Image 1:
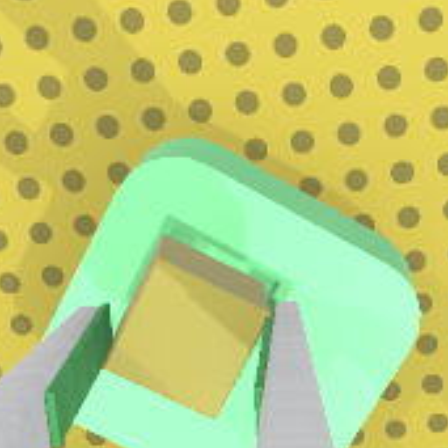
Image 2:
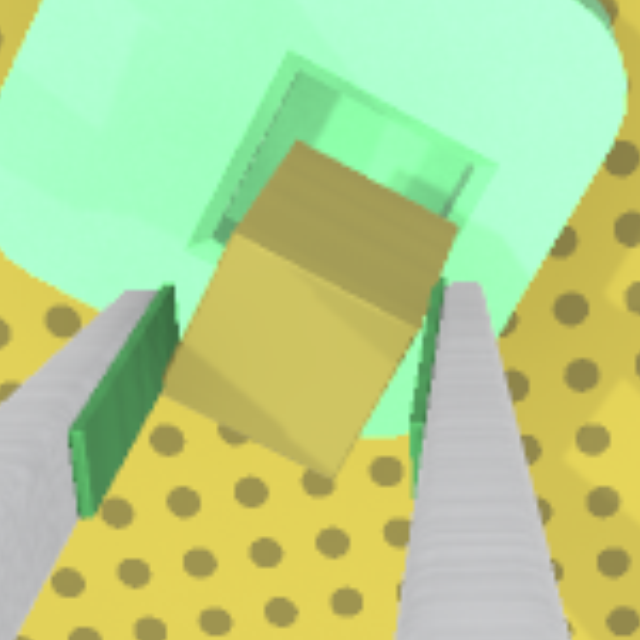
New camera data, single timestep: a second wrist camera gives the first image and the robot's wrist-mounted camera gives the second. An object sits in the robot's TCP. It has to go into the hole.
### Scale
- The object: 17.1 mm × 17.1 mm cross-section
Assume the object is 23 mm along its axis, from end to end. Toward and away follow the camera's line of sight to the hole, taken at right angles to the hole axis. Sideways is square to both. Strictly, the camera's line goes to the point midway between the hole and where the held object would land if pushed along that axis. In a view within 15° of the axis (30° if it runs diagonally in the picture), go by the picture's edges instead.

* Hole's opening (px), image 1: (199, 307)
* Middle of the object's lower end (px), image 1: (189, 305)
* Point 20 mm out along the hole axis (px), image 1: (183, 351)
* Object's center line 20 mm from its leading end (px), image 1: (187, 336)
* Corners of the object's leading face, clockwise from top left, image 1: (164, 232), (262, 281), (213, 375), (115, 329)
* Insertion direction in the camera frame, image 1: [0.01, -0.35, 0.94]
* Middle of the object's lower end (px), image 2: (341, 253)
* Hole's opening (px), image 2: (340, 208)
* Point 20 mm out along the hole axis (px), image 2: (316, 270)
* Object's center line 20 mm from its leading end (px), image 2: (292, 347)
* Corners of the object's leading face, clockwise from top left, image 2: (297, 137), (460, 224), (382, 362), (226, 281)
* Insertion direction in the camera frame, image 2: [0.01, -0.35, 0.94]
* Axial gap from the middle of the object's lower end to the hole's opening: 6.7 mm
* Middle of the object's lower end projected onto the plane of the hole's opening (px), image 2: (348, 233)
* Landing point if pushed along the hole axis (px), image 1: (194, 292)
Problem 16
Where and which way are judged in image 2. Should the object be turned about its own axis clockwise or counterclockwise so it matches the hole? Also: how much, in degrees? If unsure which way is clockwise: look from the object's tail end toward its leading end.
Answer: Clockwise, 1 degree
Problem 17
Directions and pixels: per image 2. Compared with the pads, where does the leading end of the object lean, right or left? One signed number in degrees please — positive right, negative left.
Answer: 7
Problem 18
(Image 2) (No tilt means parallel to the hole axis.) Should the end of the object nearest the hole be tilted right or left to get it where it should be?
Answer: left
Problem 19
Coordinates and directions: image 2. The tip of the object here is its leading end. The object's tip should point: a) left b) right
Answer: a
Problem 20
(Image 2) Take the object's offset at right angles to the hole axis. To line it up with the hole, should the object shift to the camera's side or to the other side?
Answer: the camera's side
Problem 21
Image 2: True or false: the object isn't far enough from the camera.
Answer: False
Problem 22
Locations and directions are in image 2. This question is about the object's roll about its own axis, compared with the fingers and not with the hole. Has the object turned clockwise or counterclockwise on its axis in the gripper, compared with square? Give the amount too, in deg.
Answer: Clockwise, 29 degrees
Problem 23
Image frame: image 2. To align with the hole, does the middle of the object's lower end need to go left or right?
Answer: Left
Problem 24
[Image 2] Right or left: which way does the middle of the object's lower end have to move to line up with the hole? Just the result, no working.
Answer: Left
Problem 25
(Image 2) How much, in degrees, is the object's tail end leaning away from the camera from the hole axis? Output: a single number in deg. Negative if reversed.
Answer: 8
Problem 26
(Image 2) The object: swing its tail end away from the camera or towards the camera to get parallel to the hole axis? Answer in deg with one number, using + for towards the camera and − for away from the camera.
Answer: 8
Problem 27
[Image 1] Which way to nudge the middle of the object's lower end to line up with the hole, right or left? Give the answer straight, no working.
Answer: Right
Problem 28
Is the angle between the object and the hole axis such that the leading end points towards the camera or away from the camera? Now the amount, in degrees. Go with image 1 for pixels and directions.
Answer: Away, 8 degrees
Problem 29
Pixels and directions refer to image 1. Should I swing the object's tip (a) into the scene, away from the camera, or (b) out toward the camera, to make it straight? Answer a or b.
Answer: b
